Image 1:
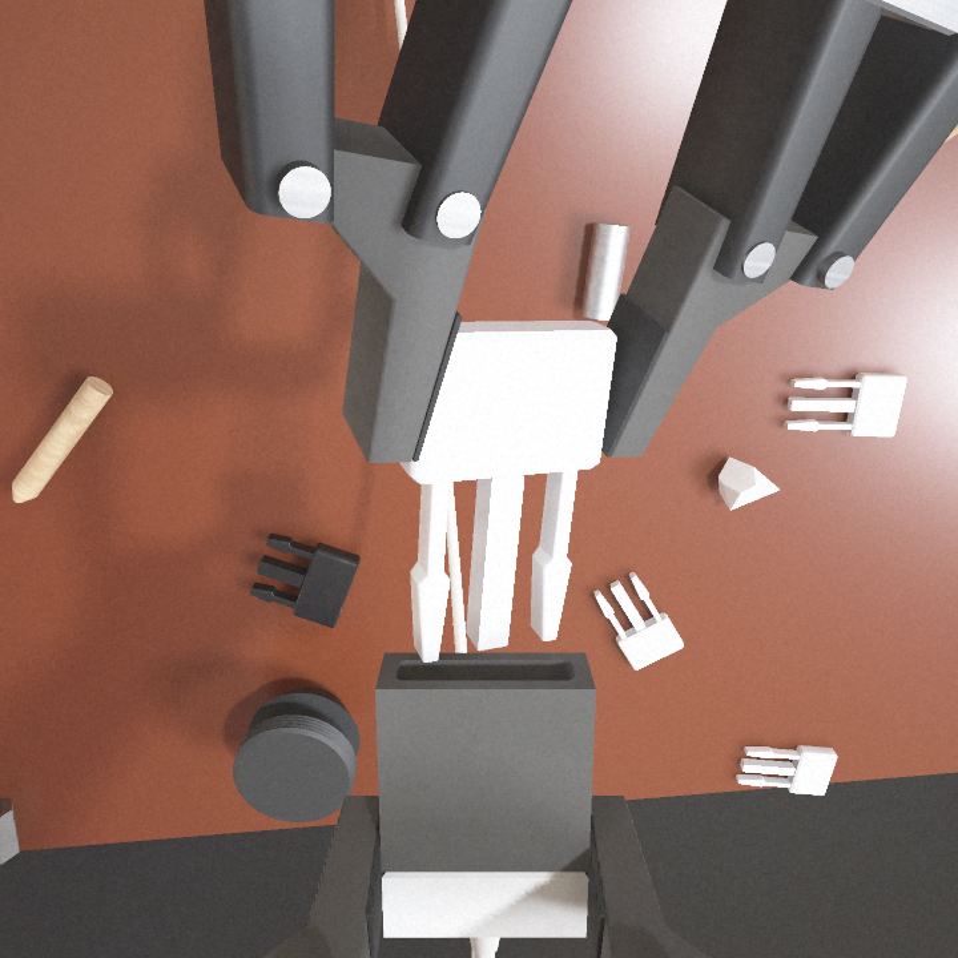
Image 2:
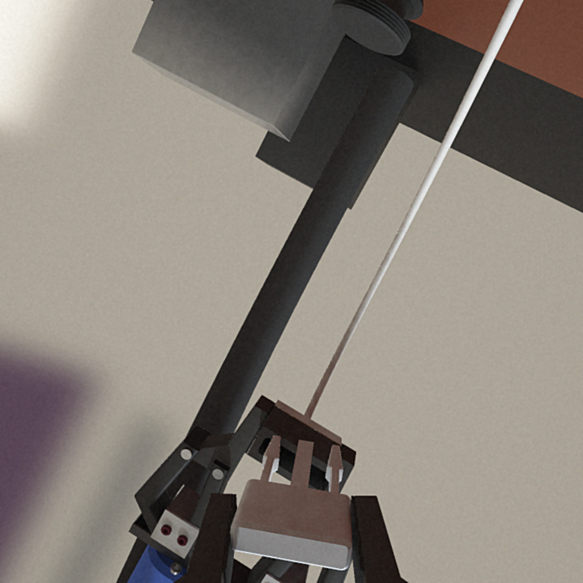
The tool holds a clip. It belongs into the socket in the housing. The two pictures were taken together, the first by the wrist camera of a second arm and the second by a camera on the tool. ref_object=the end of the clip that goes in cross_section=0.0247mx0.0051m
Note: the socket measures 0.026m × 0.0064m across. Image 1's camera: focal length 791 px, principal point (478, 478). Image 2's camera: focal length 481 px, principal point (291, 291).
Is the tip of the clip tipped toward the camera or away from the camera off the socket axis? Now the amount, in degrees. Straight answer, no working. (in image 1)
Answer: 8.7 degrees away
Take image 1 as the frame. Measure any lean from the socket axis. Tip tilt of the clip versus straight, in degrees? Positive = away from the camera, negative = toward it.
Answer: +8.7°
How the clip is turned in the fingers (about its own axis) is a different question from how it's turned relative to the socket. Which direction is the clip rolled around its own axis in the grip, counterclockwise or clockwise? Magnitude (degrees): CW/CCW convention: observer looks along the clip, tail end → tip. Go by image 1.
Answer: 6.1 degrees clockwise
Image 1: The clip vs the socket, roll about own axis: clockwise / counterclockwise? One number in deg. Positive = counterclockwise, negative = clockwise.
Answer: 22.2
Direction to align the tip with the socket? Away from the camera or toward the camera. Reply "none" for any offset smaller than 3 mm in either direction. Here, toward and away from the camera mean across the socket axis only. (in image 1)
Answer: toward
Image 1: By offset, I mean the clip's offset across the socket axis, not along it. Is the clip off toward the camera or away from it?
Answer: away
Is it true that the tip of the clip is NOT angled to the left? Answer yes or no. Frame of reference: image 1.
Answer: no
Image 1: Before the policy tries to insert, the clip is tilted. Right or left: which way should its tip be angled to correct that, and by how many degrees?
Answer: Right, 4.1 degrees
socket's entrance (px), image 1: (485, 669)
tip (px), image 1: (486, 641)
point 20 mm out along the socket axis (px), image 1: (485, 540)
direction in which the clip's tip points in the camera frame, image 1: [-0.07, 0.92, 0.38]
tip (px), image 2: (305, 447)
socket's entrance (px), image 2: (294, 464)
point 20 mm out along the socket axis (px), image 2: (288, 487)
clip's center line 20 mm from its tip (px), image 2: (300, 479)
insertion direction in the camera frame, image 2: [0.09, 0.01, 1.00]
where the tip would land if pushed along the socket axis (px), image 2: (305, 446)
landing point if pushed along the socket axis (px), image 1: (486, 648)
